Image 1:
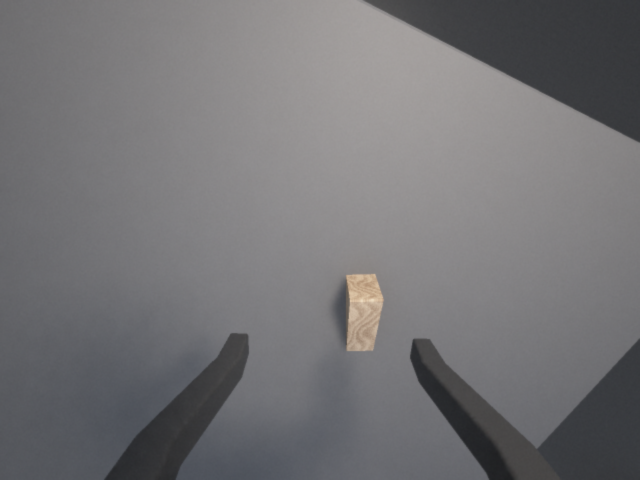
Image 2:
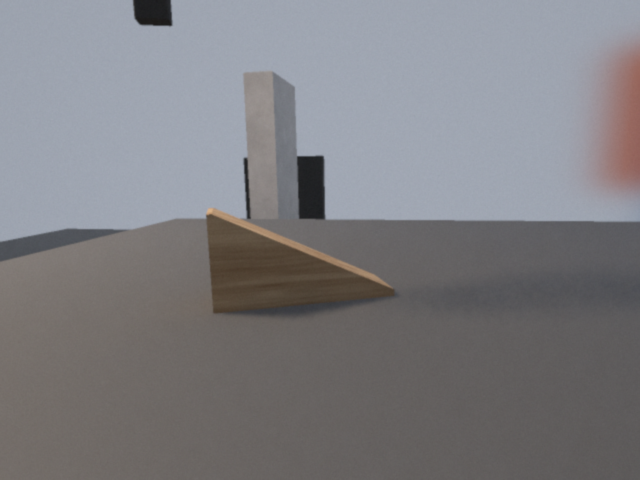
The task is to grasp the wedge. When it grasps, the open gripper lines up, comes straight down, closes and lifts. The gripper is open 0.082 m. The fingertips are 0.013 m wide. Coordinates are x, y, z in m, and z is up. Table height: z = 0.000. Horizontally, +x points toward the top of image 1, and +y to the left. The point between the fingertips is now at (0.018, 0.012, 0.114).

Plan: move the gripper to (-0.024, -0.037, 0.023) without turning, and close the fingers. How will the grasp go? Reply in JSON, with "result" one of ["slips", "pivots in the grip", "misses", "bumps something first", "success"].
{"result": "success"}

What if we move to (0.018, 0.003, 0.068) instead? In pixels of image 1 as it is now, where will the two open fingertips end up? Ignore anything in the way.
(277, 296) and (406, 300)

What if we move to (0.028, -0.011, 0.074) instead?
(298, 287) and (434, 291)

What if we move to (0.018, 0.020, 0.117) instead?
(232, 348) and (398, 353)

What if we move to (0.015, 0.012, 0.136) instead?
(239, 382) and (422, 387)

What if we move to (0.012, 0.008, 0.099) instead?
(263, 336) and (411, 340)

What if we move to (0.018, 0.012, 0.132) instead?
(241, 370) and (421, 375)

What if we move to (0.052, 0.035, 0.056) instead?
(227, 238) and (357, 243)

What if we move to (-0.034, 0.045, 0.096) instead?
(207, 394) and (342, 397)
